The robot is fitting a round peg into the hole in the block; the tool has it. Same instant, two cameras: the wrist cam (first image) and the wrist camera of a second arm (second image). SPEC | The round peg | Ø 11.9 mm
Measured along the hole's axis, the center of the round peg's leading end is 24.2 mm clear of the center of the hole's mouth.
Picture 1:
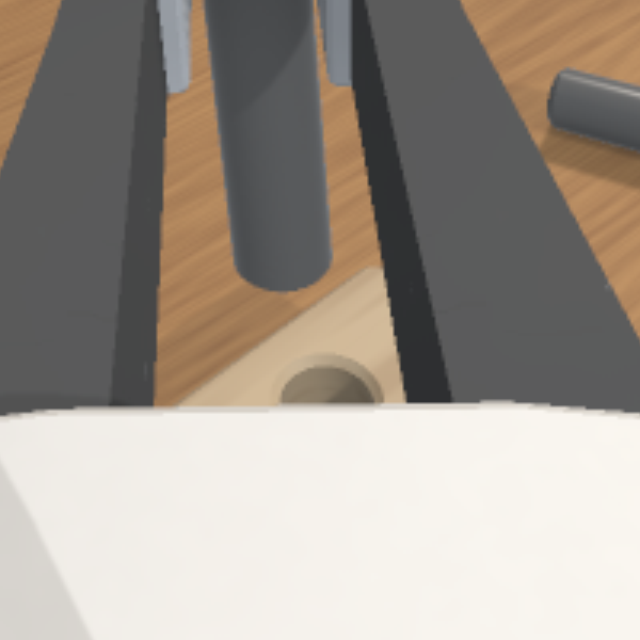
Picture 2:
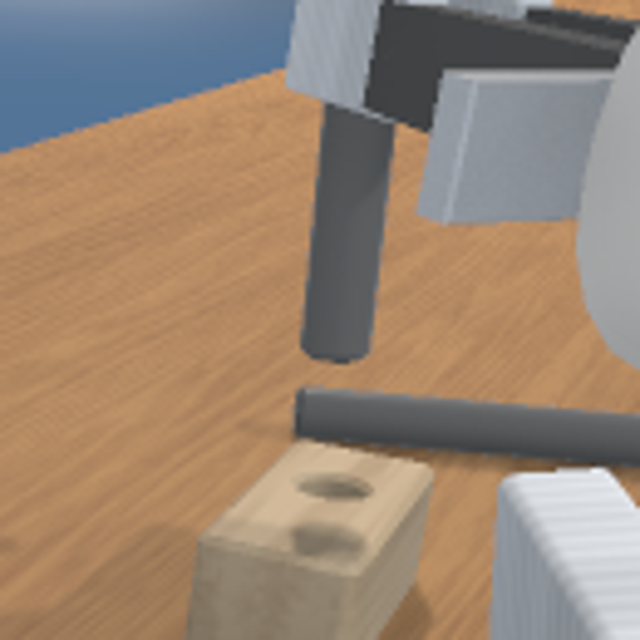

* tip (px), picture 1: [283, 264]
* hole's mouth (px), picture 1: [326, 399]
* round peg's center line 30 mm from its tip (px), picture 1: [262, 52]
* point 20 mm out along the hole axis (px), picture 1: [320, 285]
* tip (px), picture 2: [334, 356]
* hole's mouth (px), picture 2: [332, 485]
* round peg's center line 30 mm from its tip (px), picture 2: [353, 177]
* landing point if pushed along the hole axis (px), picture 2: [313, 489]
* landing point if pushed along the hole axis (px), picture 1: [293, 403]
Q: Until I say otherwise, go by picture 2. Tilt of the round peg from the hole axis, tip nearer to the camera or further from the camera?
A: nearer
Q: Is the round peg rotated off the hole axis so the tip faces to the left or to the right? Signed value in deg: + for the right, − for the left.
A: 3
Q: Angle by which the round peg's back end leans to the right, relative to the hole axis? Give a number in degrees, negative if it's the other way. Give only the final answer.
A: -3
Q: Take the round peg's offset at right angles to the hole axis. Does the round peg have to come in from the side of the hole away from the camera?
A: No
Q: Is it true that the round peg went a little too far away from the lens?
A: No
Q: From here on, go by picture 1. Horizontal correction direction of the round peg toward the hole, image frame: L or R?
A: R
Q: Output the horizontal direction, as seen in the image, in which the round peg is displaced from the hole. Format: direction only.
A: left
